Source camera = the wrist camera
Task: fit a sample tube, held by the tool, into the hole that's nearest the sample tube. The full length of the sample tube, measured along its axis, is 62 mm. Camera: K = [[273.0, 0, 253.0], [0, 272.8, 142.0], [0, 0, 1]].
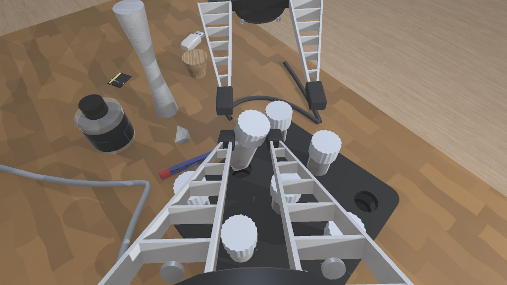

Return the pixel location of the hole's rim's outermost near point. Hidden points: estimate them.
(241, 178)

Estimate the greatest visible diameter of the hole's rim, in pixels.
22 px

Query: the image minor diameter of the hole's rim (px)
19 px

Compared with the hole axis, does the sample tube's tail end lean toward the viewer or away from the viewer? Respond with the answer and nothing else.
Toward

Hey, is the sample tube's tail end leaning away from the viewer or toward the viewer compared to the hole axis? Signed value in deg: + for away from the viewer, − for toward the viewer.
-4

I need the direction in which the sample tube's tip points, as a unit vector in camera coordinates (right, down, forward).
[-0.25, 0.54, 0.80]

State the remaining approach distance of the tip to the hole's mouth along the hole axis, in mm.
0.7 mm

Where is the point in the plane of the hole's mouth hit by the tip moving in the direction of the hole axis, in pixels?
(235, 169)

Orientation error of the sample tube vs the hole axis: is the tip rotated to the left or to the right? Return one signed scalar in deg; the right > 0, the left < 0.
-14

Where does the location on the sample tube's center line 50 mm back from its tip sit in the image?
(249, 133)

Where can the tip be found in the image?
(235, 168)

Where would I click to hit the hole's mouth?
(240, 168)
